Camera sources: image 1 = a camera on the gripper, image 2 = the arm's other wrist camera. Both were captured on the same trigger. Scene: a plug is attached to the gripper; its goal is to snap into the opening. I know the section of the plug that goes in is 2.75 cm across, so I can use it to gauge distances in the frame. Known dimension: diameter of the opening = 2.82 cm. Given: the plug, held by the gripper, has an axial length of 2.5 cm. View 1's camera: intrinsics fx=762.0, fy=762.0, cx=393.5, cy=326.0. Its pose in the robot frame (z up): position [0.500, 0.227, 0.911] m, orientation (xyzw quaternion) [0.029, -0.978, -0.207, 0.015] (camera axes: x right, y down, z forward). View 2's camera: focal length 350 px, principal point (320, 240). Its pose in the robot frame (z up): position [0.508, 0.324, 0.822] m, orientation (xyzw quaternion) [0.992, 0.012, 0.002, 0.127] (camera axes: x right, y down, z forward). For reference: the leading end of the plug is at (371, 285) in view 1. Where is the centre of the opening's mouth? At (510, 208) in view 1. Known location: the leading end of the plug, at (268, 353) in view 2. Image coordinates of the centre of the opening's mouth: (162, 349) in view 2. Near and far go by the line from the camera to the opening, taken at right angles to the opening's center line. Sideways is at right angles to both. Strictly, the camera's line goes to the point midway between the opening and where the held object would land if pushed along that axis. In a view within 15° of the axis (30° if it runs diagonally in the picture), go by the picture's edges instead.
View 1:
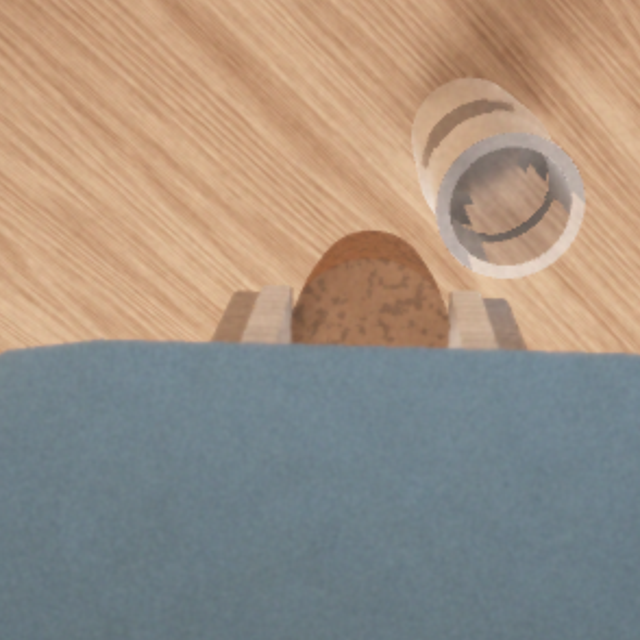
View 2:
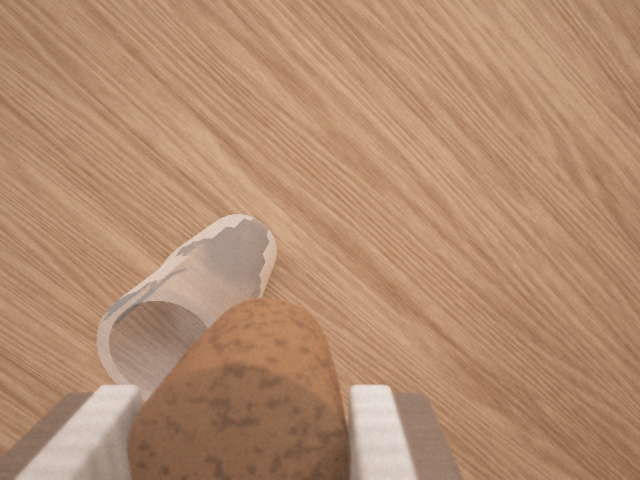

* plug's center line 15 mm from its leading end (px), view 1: (370, 312)
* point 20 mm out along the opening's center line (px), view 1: (525, 233)
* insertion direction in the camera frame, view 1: [-0.02, -0.41, 0.91]
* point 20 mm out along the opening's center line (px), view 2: (121, 402)
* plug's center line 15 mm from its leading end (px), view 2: (254, 407)
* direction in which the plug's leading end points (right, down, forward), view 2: [0.00, -0.25, 0.97]
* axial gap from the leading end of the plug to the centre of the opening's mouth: 20.7 mm
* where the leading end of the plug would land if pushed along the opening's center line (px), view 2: (279, 307)
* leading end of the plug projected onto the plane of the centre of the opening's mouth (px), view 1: (372, 254)

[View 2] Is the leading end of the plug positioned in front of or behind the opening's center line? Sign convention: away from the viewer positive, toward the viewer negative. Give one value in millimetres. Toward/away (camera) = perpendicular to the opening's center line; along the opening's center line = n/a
-26.1
